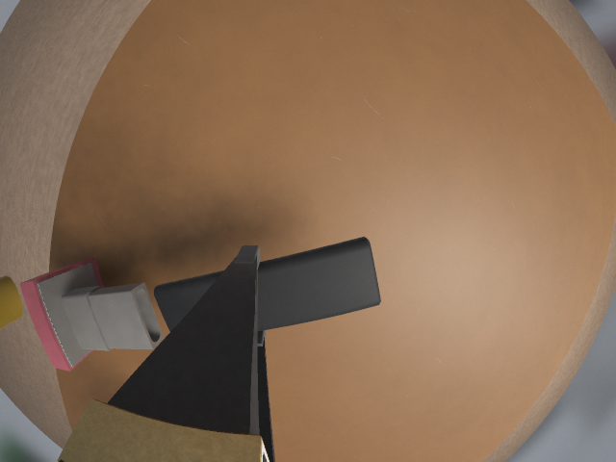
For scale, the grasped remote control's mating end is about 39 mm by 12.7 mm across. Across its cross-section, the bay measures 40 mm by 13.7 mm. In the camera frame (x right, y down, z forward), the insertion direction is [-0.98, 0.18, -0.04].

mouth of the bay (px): (148, 315)
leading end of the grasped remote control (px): (166, 313)
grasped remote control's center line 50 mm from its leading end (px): (233, 302)
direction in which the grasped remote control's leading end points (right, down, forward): [-0.97, 0.24, 0.06]
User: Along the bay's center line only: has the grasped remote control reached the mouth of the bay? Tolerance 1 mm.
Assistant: no
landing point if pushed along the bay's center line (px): (141, 315)
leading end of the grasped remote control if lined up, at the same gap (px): (173, 313)
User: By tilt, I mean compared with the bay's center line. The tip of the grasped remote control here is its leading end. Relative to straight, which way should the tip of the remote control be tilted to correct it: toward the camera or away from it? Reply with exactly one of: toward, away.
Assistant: toward
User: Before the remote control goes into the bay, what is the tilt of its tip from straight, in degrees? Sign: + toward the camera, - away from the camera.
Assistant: -6°
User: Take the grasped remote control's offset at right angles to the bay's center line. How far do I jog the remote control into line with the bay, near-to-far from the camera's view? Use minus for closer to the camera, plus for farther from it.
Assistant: +8 mm
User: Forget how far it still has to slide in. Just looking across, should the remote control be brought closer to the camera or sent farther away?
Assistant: farther away
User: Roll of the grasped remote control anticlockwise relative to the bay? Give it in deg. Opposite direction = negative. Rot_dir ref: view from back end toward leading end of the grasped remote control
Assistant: 1
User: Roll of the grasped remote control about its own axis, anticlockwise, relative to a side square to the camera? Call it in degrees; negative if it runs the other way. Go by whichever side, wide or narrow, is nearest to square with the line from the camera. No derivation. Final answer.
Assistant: 21
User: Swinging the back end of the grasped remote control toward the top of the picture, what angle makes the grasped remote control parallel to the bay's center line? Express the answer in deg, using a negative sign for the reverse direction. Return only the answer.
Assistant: -2
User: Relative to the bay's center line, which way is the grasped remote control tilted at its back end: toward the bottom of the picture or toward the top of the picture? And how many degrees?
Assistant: up, 2 degrees
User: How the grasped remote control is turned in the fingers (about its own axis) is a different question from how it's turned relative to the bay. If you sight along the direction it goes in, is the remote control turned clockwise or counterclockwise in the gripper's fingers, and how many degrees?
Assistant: Clockwise, 10 degrees
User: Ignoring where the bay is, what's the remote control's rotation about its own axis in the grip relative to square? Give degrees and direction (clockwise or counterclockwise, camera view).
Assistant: 10° clockwise
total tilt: 7 degrees
